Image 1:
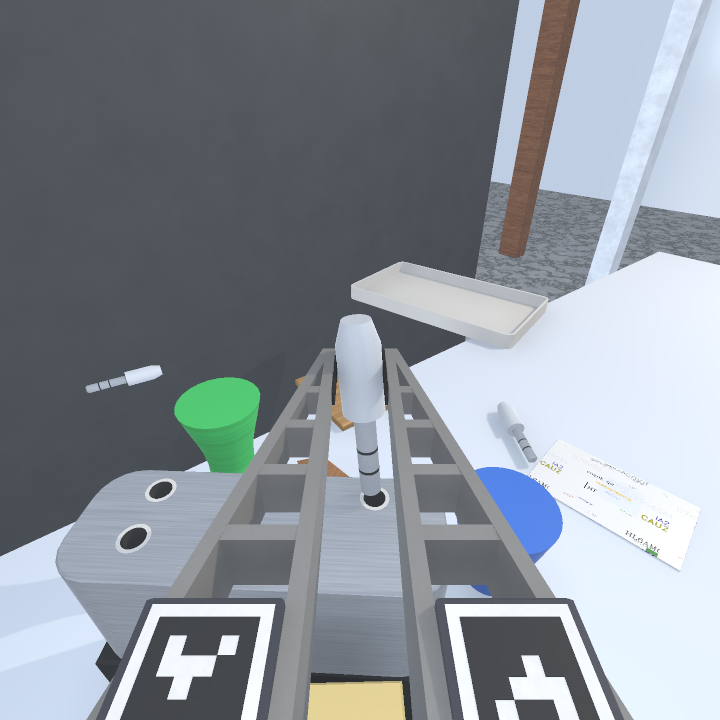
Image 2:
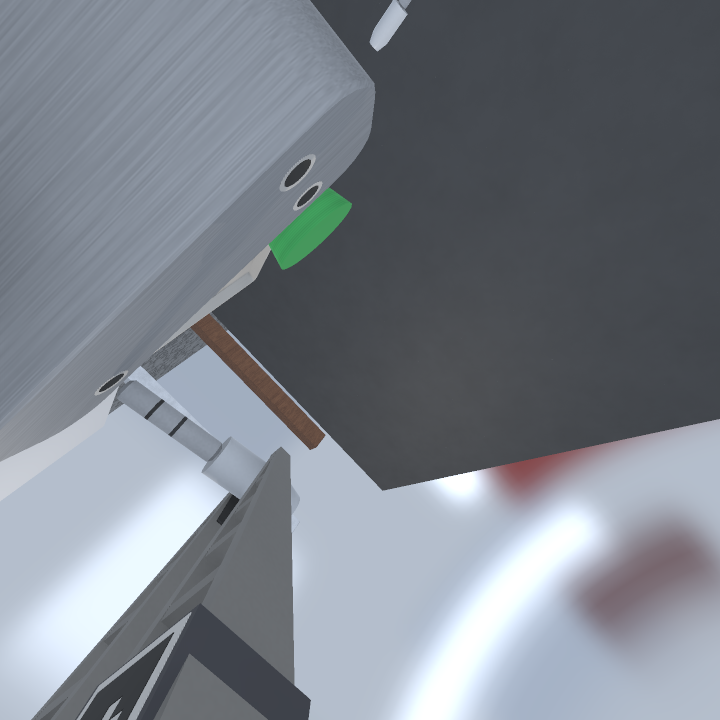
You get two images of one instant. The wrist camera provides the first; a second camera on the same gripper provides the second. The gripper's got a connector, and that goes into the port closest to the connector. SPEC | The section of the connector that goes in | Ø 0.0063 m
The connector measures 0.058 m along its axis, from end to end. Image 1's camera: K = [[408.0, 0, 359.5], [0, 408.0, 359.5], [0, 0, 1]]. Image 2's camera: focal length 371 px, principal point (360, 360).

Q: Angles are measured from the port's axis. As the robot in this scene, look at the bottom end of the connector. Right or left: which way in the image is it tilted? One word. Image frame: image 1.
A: right
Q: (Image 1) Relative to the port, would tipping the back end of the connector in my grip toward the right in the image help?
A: Yes
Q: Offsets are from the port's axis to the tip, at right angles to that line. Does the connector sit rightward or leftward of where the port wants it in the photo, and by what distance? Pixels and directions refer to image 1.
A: Leftward, 1.1 mm
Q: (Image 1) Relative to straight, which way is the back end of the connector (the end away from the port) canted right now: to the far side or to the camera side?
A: Far side
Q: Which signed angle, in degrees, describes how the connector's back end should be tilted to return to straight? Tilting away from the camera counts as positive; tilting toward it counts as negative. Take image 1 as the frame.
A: -7°
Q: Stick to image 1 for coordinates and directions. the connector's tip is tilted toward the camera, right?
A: yes
